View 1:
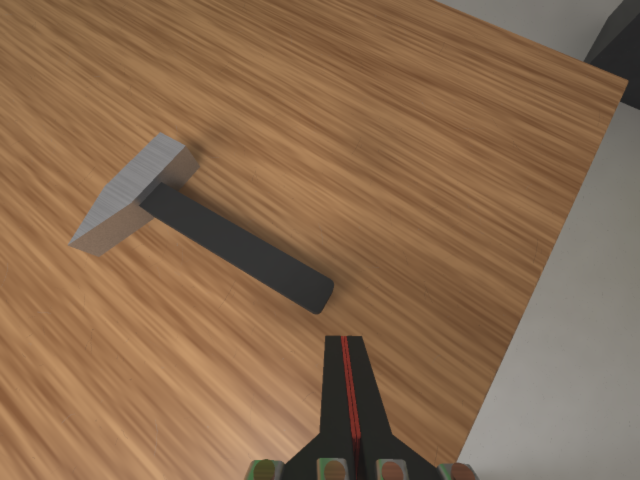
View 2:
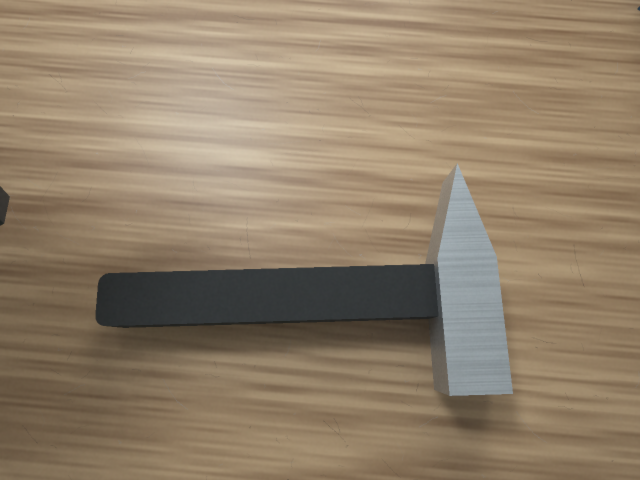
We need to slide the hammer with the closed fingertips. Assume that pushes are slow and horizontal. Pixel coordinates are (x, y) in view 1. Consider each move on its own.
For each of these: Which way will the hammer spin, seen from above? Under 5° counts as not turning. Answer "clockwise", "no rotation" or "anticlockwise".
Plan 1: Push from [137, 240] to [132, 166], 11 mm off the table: clockwise
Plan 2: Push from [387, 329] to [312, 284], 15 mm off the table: no rotation
